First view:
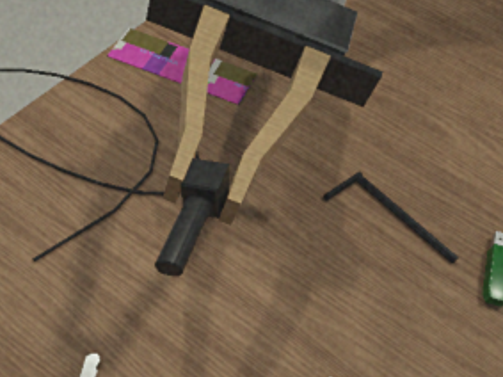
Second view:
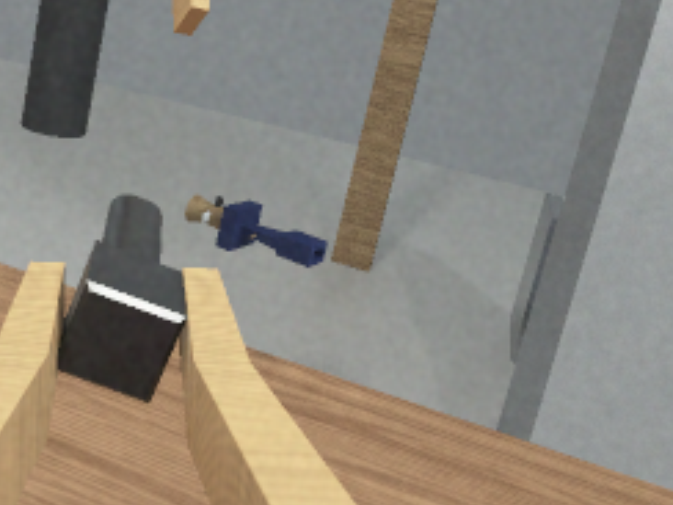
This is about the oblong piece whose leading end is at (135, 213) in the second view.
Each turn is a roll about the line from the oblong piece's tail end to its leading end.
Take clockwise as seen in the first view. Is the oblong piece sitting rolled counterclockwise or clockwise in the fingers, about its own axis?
counterclockwise
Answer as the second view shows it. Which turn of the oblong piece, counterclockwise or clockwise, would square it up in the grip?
counterclockwise
